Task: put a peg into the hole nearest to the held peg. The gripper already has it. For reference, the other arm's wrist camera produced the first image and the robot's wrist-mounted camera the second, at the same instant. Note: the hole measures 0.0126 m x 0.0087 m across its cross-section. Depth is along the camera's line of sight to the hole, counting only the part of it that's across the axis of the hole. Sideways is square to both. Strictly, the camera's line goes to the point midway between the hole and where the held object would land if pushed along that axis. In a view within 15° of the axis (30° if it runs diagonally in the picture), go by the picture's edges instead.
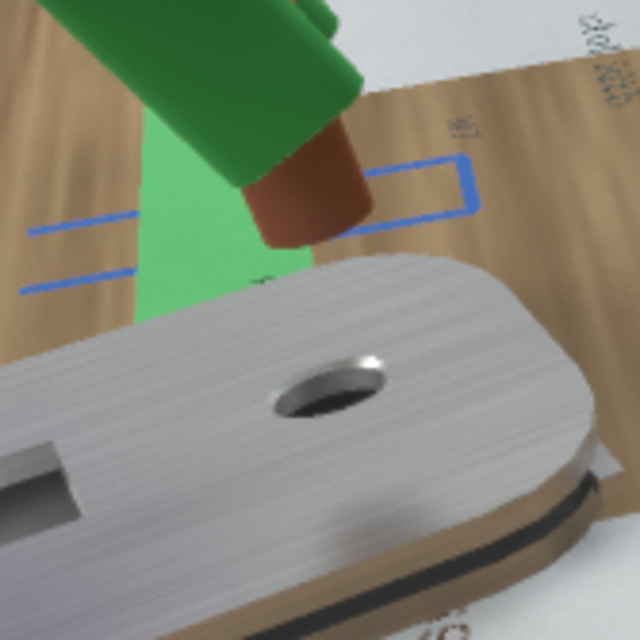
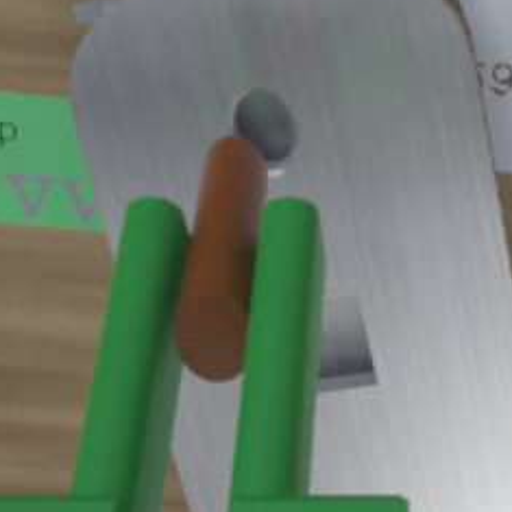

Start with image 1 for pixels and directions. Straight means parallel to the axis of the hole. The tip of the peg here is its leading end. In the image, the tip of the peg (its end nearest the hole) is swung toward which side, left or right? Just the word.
right
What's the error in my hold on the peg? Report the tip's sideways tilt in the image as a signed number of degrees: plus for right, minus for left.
9°
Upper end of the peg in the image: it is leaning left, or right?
left
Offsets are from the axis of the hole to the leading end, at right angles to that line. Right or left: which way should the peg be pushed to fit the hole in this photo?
It should be pushed to the left.
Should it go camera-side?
Yes.
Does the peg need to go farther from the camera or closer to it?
Closer to the camera, by 0.7 mm.
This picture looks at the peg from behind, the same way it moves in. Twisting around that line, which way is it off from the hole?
Clockwise.
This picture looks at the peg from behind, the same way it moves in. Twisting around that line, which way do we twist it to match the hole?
Counterclockwise.
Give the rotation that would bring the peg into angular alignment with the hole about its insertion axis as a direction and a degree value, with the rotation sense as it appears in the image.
anticlockwise 10 deg
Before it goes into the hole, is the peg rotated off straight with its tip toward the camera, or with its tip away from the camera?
It's rotated with its tip away from the camera.
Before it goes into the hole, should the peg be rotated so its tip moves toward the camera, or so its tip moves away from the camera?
It should be rotated so its tip moves toward the camera.
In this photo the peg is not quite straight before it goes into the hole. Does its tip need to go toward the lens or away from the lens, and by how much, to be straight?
Toward the lens, 5°
